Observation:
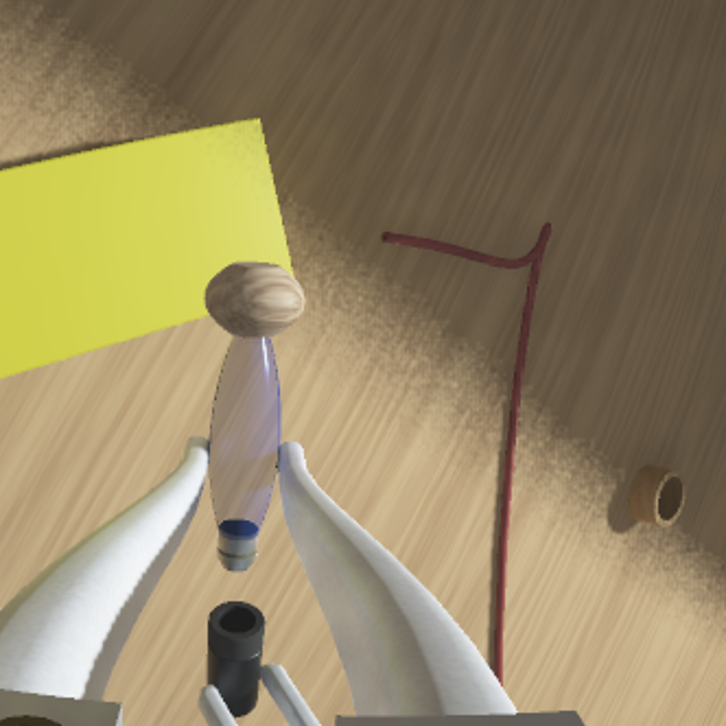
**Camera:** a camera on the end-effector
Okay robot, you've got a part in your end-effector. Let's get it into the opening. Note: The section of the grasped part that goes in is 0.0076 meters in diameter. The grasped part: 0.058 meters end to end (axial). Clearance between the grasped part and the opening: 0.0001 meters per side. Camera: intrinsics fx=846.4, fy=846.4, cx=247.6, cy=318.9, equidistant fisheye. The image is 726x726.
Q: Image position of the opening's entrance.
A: (236, 619)
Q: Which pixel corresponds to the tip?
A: (236, 565)
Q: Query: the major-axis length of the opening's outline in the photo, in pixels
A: 38
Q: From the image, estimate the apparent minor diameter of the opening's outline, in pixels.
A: 27
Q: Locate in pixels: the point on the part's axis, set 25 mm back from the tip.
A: (244, 445)
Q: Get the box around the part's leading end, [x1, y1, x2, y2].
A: [221, 559, 250, 572]
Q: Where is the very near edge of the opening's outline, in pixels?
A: (236, 633)
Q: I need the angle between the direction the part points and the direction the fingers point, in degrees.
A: 85
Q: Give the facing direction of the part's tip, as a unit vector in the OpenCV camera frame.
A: [-0.07, 0.98, 0.18]
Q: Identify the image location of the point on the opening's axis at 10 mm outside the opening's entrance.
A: (239, 585)
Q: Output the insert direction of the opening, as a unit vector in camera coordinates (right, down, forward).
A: [-0.05, 0.89, 0.44]
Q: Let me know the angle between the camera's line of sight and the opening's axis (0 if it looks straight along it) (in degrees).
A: 43
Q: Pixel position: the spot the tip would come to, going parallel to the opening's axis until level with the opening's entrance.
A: (233, 615)
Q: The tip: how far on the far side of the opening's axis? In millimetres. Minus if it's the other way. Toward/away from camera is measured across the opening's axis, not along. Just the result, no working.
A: +1.1
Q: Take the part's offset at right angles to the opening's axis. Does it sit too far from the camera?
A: Yes.
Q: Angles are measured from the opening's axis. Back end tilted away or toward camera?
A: away
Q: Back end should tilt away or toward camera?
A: toward
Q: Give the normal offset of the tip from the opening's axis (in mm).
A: 1.4
